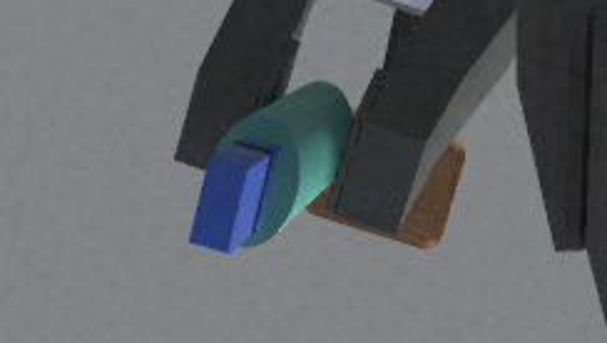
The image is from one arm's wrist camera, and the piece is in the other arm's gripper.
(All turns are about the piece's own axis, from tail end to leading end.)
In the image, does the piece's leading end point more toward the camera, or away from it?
toward
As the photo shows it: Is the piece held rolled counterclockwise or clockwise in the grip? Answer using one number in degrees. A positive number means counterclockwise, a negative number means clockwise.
4
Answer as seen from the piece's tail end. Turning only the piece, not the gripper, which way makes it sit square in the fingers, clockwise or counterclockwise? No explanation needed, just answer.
counterclockwise
